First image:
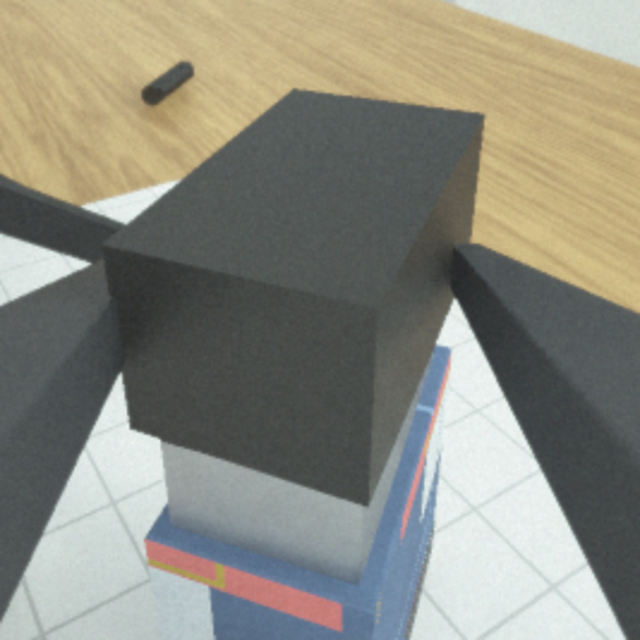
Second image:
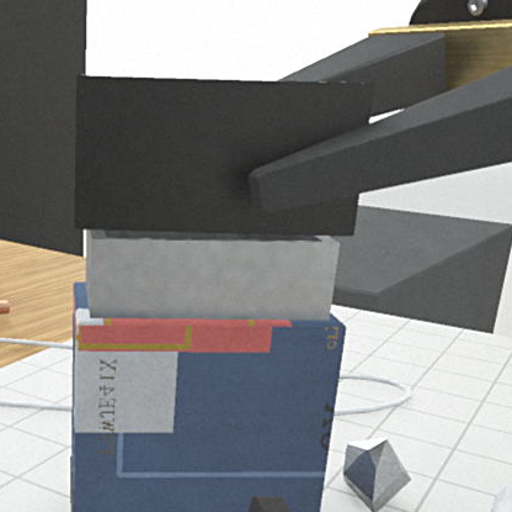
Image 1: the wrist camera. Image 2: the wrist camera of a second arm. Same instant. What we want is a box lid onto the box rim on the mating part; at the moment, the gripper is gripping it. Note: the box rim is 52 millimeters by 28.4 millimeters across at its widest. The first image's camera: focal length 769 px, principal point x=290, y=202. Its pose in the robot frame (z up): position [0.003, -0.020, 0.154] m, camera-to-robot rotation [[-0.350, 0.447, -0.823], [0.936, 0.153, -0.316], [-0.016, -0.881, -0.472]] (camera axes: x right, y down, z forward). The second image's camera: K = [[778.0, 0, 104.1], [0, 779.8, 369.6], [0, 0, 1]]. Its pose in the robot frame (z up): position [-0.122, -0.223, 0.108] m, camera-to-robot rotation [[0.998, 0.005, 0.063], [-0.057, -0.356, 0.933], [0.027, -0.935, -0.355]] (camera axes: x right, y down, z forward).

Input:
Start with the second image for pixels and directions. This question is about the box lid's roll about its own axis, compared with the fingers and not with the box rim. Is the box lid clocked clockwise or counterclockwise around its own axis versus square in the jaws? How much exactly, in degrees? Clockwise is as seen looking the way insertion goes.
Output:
Clockwise, 23°
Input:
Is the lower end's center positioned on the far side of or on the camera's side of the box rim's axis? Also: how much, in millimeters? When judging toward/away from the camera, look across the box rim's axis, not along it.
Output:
Far side, 0.3 mm
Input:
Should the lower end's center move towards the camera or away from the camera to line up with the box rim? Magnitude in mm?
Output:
Towards, 0.3 mm
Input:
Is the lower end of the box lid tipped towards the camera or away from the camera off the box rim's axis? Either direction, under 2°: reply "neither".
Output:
neither
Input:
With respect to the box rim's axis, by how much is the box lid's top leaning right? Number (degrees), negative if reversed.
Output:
0
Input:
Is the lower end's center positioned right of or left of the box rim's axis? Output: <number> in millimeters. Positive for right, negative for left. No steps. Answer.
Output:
-0.3
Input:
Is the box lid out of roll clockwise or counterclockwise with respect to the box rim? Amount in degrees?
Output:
Clockwise, 3°
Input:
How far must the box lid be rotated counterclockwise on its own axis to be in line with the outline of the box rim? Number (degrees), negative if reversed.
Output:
3
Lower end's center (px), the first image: x=323, y=337
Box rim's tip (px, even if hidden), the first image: x=320, y=348
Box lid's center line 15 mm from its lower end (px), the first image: x=323, y=256
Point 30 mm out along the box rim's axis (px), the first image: x=321, y=177
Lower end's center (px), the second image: x=203, y=219
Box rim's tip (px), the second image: x=204, y=228
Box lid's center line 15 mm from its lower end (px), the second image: x=208, y=149
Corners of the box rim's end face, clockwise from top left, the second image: x=86, y=215, x=300, y=219, x=339, y=242, x=91, y=239
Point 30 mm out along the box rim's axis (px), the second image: x=215, y=85
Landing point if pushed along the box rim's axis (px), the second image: x=203, y=227
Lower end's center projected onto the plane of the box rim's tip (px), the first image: x=323, y=347
